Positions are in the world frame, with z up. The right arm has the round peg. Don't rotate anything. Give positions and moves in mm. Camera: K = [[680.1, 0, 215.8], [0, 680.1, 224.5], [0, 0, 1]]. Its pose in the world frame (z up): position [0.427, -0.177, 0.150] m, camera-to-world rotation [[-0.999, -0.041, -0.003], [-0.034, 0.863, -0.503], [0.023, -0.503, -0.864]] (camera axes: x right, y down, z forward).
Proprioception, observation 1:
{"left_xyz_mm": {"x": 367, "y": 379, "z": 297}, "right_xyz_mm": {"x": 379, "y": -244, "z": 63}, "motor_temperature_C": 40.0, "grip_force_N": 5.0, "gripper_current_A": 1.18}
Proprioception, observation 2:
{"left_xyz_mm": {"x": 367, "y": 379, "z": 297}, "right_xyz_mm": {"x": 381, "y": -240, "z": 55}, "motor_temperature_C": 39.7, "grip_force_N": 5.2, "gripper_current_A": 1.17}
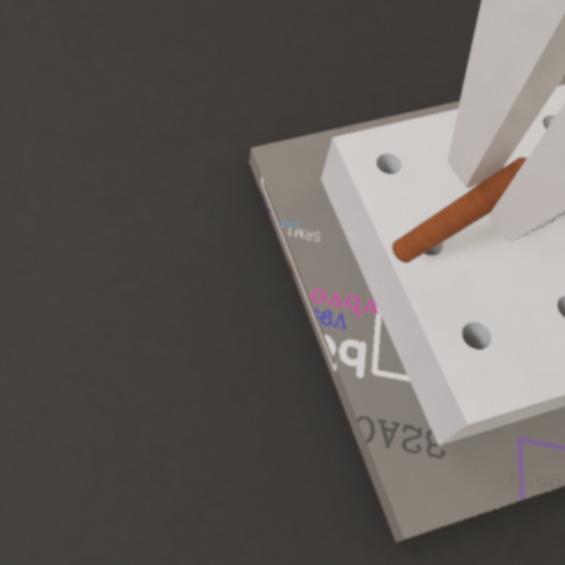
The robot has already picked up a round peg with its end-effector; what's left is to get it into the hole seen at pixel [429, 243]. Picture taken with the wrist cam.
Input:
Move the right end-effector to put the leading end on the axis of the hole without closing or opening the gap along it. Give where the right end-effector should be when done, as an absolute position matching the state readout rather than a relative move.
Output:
{"x": 373, "y": -246, "z": 55}
